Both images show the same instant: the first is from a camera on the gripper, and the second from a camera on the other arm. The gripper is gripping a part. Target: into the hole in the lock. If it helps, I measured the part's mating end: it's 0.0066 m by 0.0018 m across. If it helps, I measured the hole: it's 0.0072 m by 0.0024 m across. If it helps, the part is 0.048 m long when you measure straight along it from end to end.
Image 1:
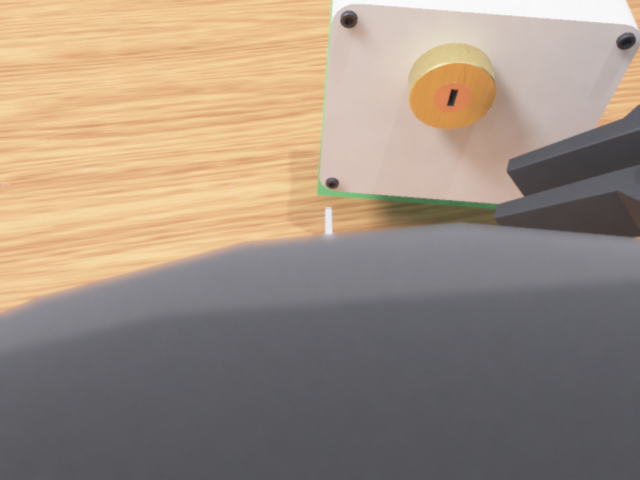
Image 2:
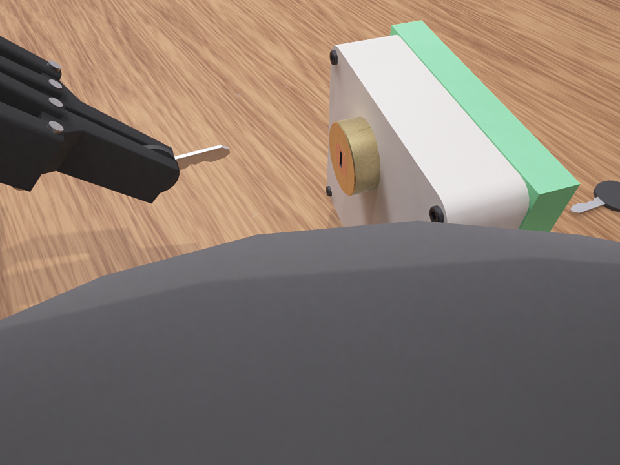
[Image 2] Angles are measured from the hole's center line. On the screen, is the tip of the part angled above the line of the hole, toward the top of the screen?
Yes

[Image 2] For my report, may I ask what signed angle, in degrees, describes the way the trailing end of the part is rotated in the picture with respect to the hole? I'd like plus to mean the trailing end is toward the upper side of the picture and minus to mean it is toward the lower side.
-3°

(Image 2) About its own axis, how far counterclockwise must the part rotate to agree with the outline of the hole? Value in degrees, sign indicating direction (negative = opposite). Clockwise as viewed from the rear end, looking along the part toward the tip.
-3

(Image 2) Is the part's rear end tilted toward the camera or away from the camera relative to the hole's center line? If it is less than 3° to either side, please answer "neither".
neither

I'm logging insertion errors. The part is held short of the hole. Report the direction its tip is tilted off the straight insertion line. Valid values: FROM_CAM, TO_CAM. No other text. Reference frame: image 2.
FROM_CAM

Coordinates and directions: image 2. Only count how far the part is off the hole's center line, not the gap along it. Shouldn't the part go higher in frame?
No

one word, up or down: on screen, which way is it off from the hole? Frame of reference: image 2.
up

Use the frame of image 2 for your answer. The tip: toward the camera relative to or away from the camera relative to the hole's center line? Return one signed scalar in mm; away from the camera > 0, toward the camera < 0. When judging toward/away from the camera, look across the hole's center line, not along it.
40

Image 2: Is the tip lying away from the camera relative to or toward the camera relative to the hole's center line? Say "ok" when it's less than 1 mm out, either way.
Away
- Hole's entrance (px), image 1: [452, 97]
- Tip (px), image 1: [328, 208]
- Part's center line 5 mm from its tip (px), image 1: [328, 221]
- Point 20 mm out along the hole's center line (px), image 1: [457, 139]
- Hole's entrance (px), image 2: [341, 159]
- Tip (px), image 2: [229, 150]
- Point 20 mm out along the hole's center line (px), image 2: [290, 170]
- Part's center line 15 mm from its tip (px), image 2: [196, 158]
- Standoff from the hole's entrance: 38 mm
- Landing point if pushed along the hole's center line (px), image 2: [310, 133]
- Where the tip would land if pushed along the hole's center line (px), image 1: [333, 127]

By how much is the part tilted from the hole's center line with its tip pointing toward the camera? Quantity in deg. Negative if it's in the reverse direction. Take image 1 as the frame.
1
